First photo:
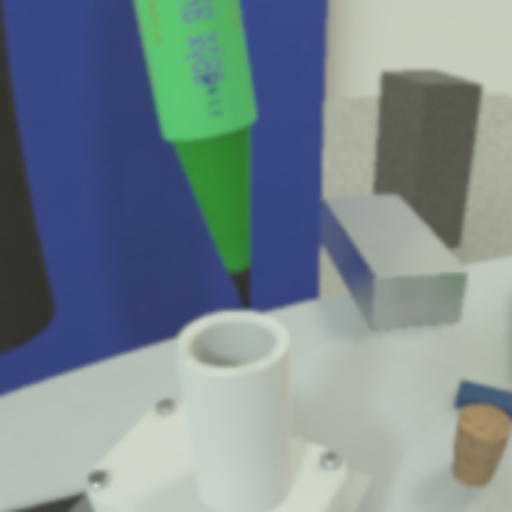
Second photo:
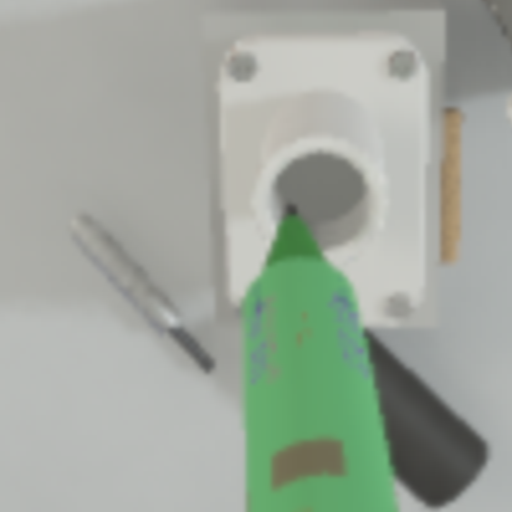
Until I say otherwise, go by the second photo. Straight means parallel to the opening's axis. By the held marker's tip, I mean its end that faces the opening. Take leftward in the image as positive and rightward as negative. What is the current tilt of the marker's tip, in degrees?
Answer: 4.8°
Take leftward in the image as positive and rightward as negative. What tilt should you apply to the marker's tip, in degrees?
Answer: -4.8°
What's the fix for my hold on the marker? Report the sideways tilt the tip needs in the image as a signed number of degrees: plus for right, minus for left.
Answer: 4.8°
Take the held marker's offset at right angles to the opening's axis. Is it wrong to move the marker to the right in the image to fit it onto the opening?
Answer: No
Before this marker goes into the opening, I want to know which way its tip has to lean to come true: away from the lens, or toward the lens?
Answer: Away from the lens
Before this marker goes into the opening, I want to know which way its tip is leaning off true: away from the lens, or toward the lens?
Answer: Toward the lens
